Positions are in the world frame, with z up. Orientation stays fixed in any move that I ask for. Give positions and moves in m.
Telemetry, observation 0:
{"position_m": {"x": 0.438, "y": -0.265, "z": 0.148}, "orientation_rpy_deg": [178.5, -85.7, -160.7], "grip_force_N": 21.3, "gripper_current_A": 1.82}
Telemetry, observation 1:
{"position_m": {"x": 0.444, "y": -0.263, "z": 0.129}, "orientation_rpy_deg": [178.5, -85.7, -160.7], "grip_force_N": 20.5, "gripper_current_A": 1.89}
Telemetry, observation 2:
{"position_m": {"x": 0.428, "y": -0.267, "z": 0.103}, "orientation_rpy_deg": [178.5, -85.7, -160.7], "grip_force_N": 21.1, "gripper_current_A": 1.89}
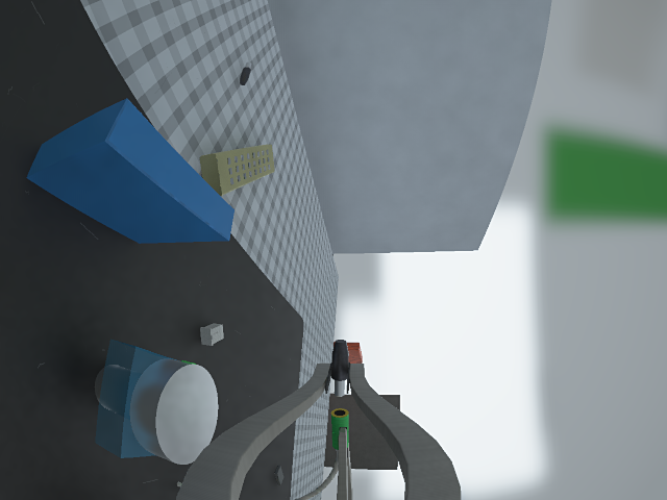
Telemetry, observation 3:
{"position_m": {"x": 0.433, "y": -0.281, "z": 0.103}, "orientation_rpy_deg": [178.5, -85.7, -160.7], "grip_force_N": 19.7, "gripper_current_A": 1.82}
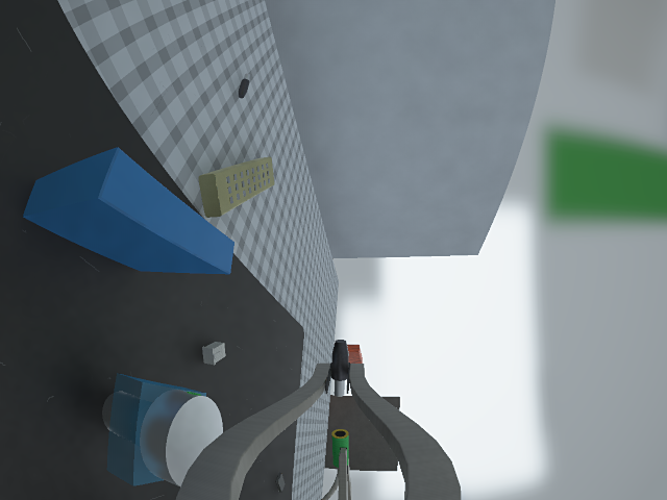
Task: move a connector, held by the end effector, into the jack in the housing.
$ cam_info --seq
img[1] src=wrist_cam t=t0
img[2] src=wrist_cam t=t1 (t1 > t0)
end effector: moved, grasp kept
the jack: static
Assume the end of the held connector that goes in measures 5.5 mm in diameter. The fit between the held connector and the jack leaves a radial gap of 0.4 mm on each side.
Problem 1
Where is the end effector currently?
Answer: {"x": 0.433, "y": -0.281, "z": 0.103}
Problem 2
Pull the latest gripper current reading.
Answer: 1.82 A
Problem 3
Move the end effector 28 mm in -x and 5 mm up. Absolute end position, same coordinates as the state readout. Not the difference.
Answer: {"x": 0.405, "y": -0.281, "z": 0.108}
